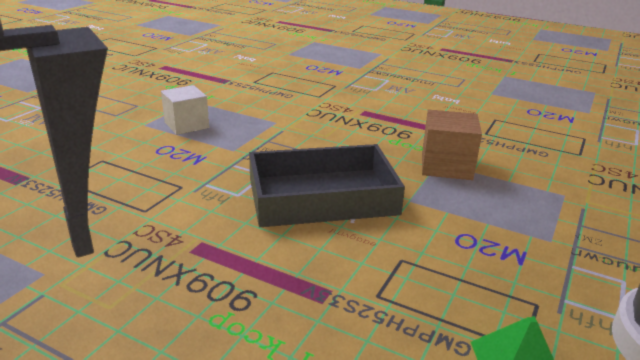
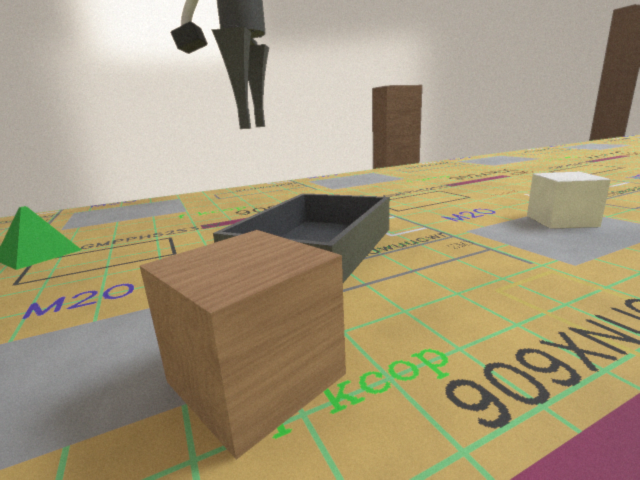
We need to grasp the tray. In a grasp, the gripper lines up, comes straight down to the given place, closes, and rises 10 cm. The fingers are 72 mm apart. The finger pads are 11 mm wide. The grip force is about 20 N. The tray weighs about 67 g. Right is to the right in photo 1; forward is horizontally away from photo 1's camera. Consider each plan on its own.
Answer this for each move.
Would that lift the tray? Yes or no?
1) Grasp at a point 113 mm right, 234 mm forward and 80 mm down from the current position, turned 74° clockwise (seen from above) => Yes
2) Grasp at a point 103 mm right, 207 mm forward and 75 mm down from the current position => Yes
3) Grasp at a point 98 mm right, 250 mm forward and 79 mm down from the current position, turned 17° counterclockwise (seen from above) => No
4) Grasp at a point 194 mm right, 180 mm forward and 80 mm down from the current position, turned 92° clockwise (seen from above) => Yes
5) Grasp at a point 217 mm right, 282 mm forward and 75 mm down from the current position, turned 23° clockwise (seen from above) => No
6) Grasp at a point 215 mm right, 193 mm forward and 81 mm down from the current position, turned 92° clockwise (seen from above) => Yes
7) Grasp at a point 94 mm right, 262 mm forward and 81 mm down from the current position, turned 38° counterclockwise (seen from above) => No
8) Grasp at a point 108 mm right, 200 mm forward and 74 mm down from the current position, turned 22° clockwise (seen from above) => Yes
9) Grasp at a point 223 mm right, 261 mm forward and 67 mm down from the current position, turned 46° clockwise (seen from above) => No
